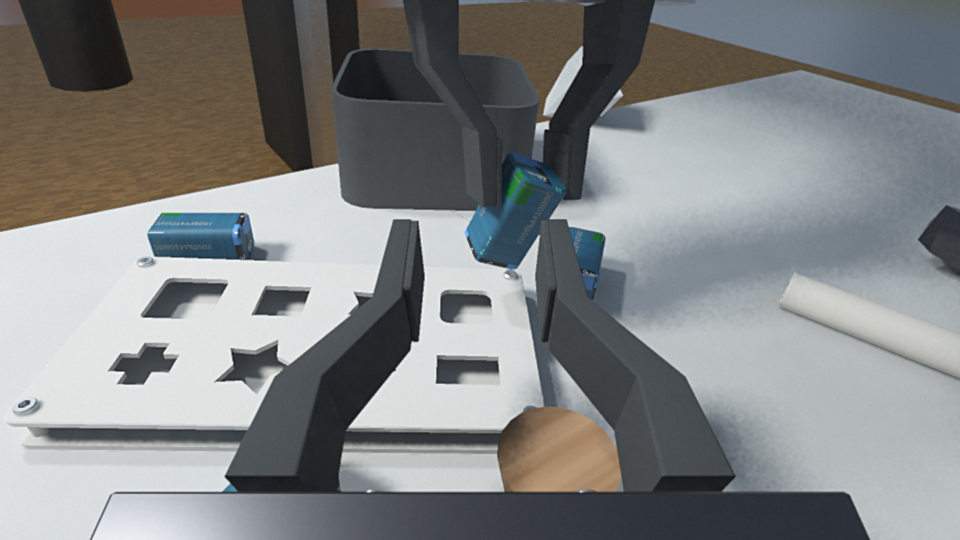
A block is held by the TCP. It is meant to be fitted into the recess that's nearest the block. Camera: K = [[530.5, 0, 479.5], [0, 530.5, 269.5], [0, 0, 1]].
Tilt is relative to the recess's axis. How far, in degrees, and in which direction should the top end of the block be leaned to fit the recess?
22° to the left
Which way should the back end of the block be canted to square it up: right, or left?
It should be canted left.
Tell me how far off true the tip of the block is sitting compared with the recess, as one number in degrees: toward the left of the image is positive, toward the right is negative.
22°
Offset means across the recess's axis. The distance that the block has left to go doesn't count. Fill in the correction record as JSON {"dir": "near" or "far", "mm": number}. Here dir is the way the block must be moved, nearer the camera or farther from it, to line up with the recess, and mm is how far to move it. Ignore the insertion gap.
{"dir": "near", "mm": 9.1}
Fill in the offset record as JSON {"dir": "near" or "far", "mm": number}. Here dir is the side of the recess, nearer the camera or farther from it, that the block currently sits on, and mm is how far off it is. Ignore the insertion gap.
{"dir": "far", "mm": 9.1}
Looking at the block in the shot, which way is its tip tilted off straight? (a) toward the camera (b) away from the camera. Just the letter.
a
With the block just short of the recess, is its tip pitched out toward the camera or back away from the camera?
Out toward the camera
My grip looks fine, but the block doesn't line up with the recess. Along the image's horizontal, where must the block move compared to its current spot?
To the left of it.
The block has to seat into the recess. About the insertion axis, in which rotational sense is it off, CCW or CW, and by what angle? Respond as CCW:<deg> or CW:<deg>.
CCW:14
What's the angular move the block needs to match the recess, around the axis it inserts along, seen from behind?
14 degrees clockwise
